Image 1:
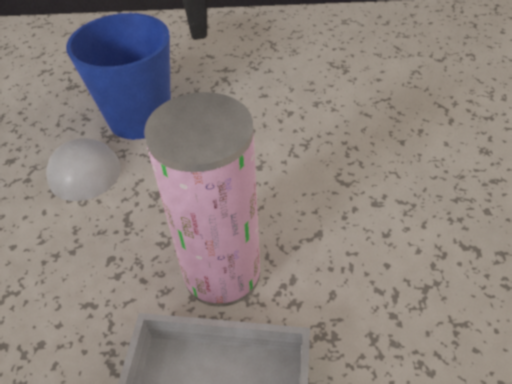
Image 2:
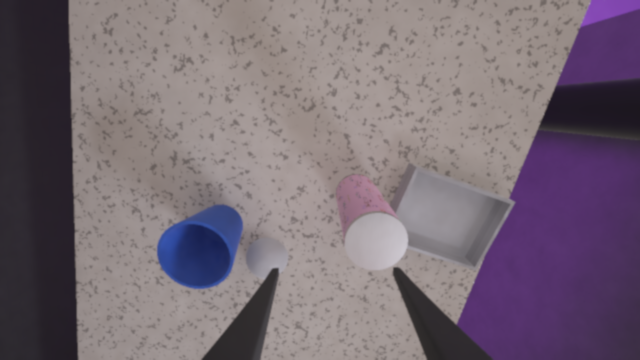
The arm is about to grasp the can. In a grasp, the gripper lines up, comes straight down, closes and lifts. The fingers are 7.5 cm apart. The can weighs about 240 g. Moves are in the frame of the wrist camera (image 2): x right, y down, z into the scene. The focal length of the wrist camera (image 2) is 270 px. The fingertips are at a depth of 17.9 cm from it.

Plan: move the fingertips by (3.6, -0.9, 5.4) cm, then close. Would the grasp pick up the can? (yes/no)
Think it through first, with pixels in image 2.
Open fingertips: (330, 239) and (418, 238)
Their height above the table: 12.8 cm
Way in: clear.
The fingers overlap it by 0.6 cm from their tips.
Width at the pads: 5.2 cm
Once gripped, the pads press on it head-on.
Weight: about 240 g
Center of mass: (363, 212), 0.0 cm horizontally from the middle of where it's gripped
The pads can hold that.
Answer: yes

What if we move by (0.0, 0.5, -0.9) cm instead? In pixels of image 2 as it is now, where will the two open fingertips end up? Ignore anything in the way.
(276, 283) and (396, 283)

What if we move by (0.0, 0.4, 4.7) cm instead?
(287, 256) and (377, 256)
